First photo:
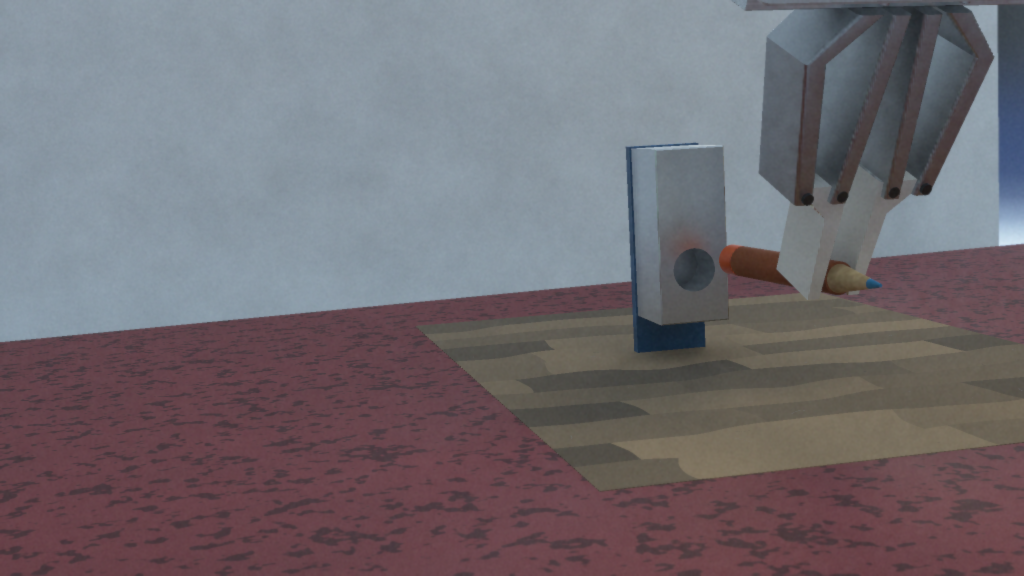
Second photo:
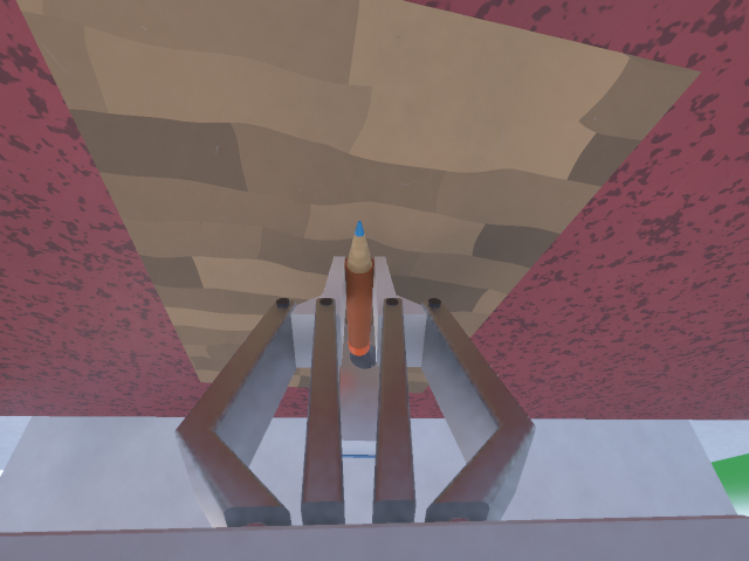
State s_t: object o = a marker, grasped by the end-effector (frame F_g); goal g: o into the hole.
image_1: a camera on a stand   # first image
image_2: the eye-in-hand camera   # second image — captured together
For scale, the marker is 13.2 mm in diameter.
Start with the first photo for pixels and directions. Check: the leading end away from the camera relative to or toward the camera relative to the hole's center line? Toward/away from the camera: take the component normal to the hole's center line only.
Away

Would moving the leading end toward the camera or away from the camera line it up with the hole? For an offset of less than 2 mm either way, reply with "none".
Toward

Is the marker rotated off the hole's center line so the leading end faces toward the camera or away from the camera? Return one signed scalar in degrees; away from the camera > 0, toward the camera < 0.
-10

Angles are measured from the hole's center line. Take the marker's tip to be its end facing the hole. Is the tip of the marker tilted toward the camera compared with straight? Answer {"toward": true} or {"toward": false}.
{"toward": true}
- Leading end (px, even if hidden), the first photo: (730, 259)
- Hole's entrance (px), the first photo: (694, 269)
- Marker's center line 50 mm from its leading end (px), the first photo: (795, 270)
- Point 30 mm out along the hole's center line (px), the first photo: (718, 276)
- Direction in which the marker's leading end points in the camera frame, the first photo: [-0.38, -0.11, 0.92]
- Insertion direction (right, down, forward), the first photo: [-0.21, -0.11, 0.97]
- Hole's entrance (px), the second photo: (364, 355)
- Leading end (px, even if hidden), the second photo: (359, 346)
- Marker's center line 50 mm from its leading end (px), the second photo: (359, 301)
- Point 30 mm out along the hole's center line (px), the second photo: (372, 334)
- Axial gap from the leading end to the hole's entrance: 26 mm
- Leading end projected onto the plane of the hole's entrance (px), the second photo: (352, 363)
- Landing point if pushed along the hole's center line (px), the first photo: (709, 254)

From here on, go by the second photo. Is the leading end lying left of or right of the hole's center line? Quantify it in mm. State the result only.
Left, 5 mm

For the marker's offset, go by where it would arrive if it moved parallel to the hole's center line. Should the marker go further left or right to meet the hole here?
right

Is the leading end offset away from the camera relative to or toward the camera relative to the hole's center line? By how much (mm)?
Toward, 9 mm

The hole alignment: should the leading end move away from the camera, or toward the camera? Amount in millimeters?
Away, 9 mm
